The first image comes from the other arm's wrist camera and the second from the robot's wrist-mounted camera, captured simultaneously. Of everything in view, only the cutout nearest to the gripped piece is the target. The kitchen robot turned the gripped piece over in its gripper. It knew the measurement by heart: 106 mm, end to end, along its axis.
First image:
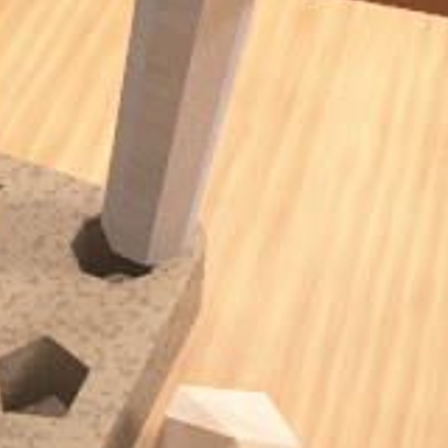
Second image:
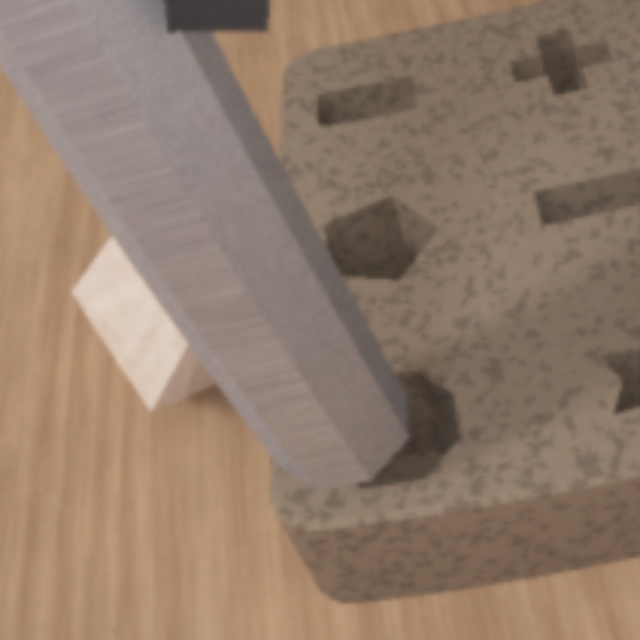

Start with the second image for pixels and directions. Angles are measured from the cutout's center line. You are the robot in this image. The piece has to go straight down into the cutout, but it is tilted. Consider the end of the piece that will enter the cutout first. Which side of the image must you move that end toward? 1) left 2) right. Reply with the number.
1

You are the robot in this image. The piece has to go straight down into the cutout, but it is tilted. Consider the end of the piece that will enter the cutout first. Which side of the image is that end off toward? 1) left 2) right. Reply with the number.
2

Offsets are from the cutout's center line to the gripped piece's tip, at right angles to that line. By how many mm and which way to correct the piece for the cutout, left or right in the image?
7.5 mm right

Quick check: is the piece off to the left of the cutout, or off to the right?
It's off to the left.

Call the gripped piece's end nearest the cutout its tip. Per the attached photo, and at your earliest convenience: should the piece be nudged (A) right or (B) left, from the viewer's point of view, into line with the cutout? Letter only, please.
A

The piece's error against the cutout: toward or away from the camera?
Toward

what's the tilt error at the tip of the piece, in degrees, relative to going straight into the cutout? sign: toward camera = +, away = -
+3°

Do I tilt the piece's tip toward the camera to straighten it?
No.

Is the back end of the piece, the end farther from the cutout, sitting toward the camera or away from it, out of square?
Away from it
